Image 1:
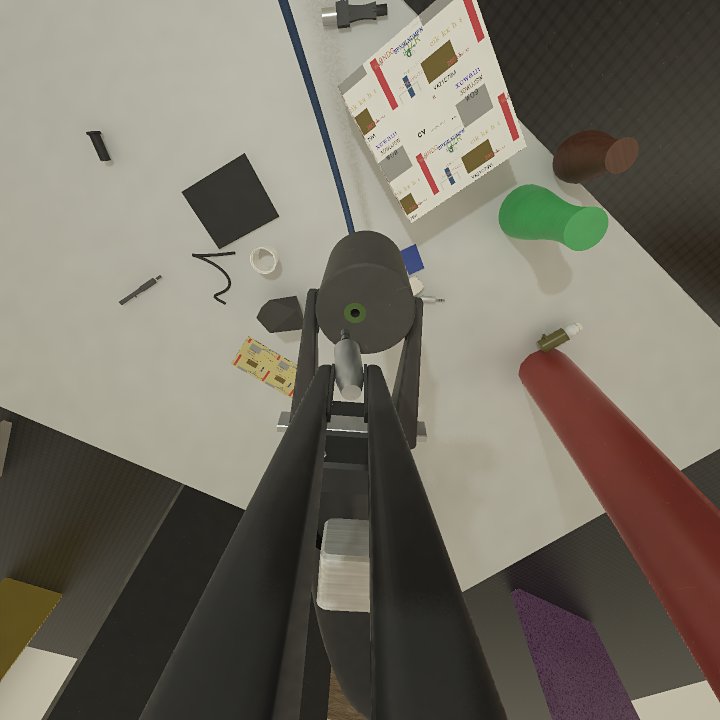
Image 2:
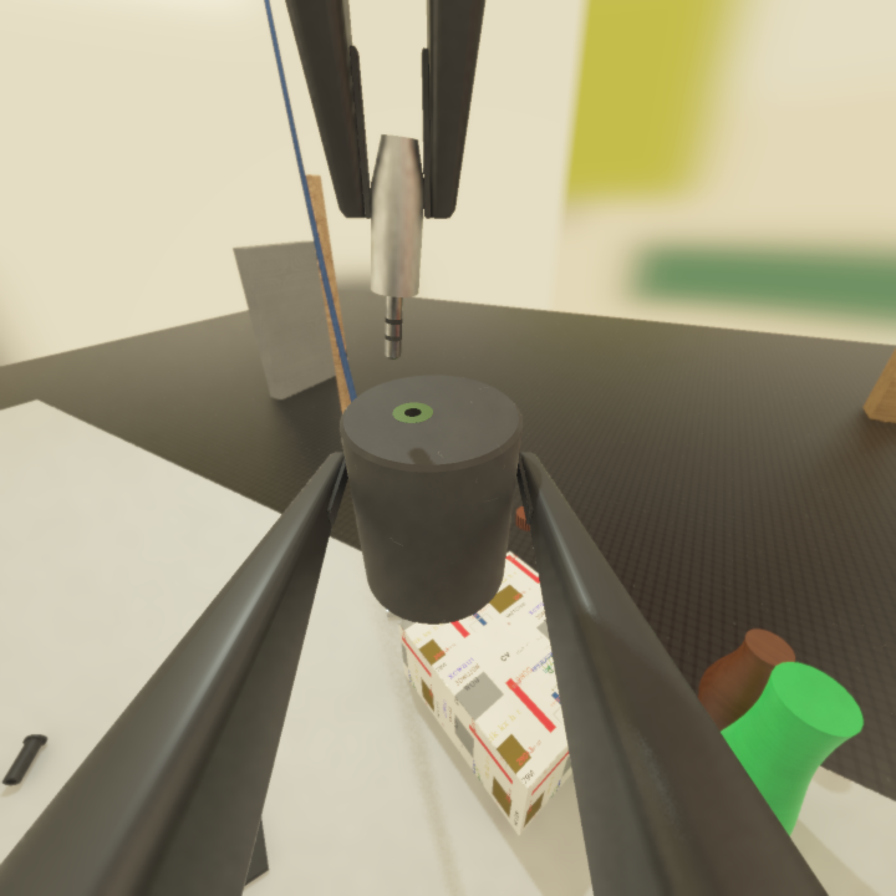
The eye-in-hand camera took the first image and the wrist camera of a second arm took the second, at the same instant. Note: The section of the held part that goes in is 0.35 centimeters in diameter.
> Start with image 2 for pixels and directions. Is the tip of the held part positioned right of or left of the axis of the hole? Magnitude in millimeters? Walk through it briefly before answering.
Leading end at (392, 357), hole at (412, 412)
Gap along the axis ≈ 14.7 mm
Pushed straight in, it lands at (397, 415)
Its miss has a component of 15.4 px left
Scale that way ≈ 4.17 px/mm
Offset = 15.4 / 4.17 = 3.7 mm
=> left, 3.7 mm
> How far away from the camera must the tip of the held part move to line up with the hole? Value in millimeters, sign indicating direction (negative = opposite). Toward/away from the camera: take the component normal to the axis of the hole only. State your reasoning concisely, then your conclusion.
Image 2: leading end at (392, 357), hole at (412, 412)
Image 1: leading end at (344, 331), hole at (355, 313)
Let g be the gap along the axis, d the offset away from image 2's camera, and s the offset to the right in image 2
s ≈ -3.7 mm
In image 2 it looks 12.2 mm out along the axis: 0.87 g + 0.5 d + 0.01 s = 12.2
In image 1 it looks 7.7 mm out along the axis: 0.45 g - 0.89 d - 0.09 s = 7.7
Solving: g = 14.6 mm, d = -0.9 mm
=> 0.9
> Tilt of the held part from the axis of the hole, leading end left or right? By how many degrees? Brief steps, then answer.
Leading end at (392, 357)
30 mm back along its center line: (397, 197)
If it were straight, that would be at (379, 196)
The difference has a component of 18.3 px right
At about 5.68 px/mm, that's 18.3 / 5.68 = 3.2 mm
Its back end leans asin(3.2 / 30) = 6° that way, so its leading end points left
=> left, 6°
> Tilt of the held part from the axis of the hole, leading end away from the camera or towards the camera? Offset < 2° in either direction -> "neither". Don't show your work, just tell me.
neither
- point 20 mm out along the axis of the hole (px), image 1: (353, 336)
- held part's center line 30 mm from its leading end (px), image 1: (349, 376)
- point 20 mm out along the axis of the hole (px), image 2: (408, 331)
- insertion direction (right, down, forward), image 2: [0.00, 0.82, 0.58]
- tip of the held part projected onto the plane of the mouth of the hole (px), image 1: (346, 315)
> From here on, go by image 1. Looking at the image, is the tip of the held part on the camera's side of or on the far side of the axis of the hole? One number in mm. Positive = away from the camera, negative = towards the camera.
1.4
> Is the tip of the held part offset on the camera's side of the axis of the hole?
no
